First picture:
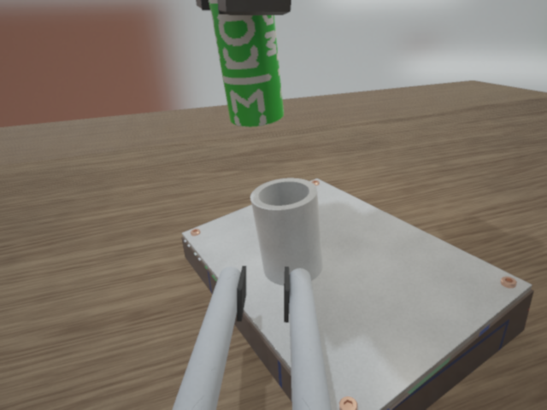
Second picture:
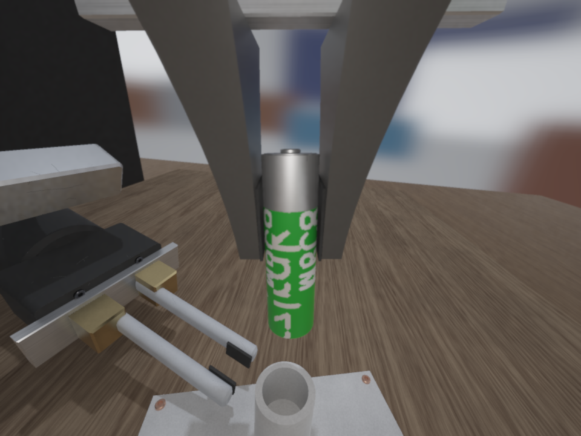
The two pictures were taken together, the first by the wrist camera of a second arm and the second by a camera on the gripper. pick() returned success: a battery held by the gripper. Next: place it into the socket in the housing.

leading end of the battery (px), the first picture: (257, 117)
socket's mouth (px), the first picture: (283, 192)
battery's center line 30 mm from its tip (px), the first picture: (243, 20)
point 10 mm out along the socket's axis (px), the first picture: (280, 169)
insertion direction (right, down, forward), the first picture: [0.11, 0.87, 0.48]
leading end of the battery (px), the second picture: (290, 321)
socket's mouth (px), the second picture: (285, 389)
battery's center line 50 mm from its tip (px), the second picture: (290, 200)
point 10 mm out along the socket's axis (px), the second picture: (286, 372)
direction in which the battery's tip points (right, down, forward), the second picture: [0.00, 0.95, 0.32]
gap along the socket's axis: 31 mm
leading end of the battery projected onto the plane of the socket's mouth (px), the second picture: (286, 375)
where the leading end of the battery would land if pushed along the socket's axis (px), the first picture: (269, 196)

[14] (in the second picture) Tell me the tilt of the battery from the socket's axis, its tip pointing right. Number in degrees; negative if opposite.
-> +4

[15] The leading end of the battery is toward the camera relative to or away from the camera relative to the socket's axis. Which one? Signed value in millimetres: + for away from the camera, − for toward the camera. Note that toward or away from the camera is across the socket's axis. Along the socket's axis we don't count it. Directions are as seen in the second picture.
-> +6

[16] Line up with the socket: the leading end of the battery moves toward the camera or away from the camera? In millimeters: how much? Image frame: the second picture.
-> toward, 6 mm

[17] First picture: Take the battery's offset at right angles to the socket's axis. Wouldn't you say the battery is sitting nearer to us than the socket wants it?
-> Yes

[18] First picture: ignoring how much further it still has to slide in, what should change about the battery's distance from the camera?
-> make it farther

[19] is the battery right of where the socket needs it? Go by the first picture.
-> no
